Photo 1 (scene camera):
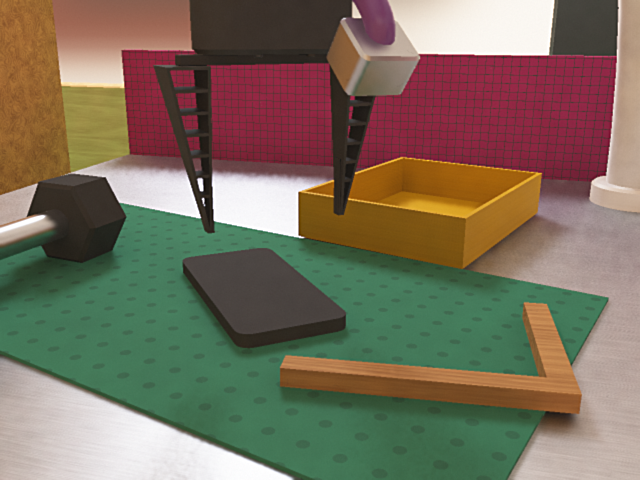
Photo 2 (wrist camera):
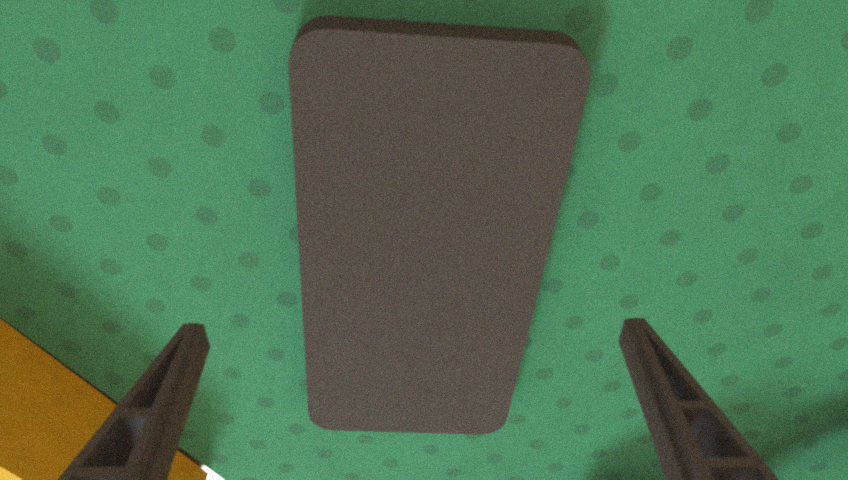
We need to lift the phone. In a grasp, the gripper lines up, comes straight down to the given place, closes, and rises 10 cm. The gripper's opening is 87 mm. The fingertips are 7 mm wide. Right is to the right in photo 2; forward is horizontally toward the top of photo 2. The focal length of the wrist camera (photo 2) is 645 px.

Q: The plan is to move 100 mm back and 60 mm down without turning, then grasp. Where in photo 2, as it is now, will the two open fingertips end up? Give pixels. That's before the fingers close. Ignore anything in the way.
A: (301, 405) and (530, 402)

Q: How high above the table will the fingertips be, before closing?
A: 3 mm

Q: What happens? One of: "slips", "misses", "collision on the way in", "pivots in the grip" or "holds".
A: holds

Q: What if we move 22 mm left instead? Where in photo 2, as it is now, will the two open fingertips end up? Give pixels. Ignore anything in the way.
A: (103, 336) and (518, 331)

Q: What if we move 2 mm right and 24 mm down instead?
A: (241, 260) and (603, 256)

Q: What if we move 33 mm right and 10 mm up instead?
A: (363, 368) and (798, 362)

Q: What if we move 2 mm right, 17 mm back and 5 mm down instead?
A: (237, 372) and (610, 367)

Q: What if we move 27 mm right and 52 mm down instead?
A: (353, 193) and (668, 190)
